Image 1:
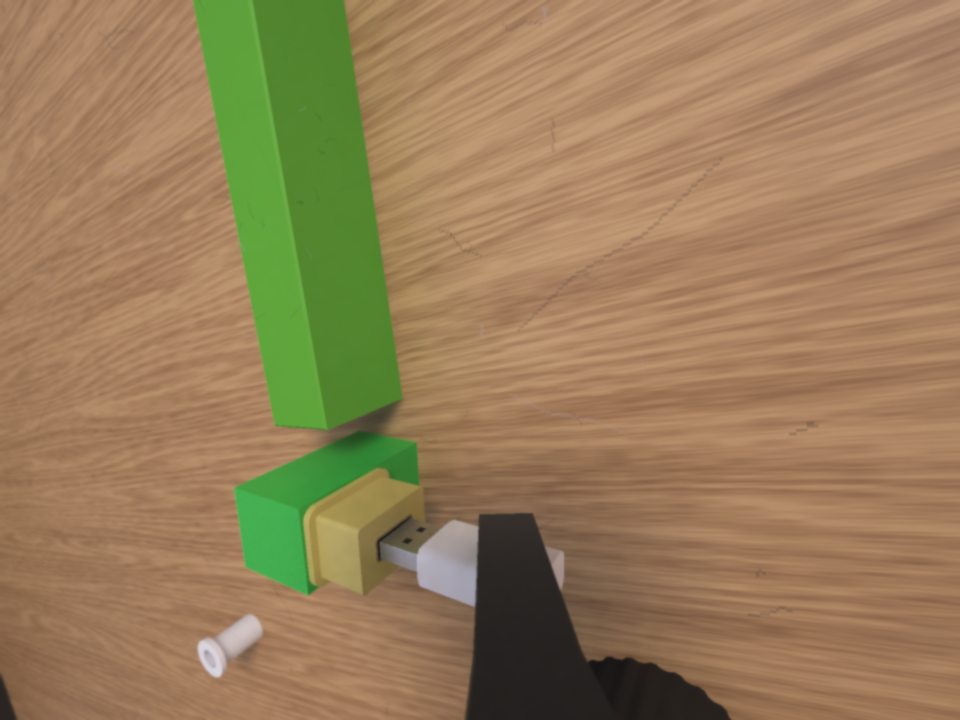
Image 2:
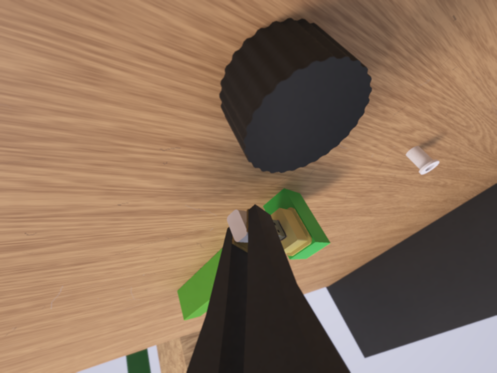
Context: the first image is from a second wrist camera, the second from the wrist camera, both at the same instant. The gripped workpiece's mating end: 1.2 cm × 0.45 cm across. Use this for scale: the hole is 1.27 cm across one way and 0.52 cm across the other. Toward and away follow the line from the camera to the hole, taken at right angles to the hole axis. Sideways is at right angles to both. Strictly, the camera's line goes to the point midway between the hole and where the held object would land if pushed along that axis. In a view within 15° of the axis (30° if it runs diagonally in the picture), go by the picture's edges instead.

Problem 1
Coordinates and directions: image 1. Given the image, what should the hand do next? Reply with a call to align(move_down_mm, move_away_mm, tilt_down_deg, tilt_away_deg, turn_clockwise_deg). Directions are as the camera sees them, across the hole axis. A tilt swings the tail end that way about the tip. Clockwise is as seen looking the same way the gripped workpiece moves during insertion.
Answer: align(0.0, 0.0, 0, 0, 0)
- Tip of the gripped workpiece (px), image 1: (395, 537)
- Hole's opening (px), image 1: (395, 537)
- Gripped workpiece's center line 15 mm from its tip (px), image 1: (447, 554)
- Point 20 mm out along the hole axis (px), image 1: (466, 560)
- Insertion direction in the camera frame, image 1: [-0.87, -0.08, 0.49]
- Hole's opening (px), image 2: (279, 230)
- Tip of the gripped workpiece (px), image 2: (279, 230)
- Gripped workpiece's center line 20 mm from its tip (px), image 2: (259, 227)
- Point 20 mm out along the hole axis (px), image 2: (260, 227)
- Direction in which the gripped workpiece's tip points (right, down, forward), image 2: [0.65, 0.19, 0.74]
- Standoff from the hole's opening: 0.01 cm
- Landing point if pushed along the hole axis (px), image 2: (279, 230)
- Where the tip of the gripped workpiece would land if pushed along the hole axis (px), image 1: (395, 537)
